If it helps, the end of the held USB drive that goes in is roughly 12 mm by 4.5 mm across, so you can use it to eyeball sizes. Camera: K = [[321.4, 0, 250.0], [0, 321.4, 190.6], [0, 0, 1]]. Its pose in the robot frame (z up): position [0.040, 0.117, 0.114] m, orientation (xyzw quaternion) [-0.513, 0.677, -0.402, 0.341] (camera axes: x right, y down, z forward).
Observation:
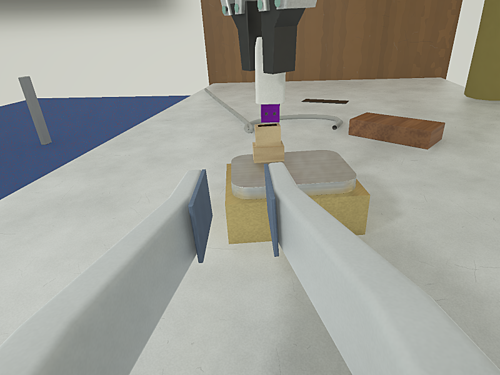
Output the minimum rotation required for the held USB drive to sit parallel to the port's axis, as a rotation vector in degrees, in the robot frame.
[-2, -2, 0]
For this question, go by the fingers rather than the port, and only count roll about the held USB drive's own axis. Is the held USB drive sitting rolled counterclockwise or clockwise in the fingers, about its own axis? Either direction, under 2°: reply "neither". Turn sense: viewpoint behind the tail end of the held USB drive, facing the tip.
clockwise
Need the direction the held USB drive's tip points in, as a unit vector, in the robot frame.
[-0.03, 0.03, -1.00]
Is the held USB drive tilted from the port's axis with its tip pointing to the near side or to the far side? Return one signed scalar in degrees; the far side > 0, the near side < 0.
-2
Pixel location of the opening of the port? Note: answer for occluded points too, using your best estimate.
[267, 125]
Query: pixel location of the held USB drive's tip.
[270, 121]
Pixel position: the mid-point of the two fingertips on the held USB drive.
[267, 70]
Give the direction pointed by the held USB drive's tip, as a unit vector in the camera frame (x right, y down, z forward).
[0.02, 0.91, 0.41]
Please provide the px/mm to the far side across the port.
0.4
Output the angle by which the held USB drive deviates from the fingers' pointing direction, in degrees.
4°
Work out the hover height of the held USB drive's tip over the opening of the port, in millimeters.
2.2 mm
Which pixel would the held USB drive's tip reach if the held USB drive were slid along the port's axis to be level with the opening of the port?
[270, 125]
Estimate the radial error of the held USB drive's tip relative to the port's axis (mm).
1.8 mm
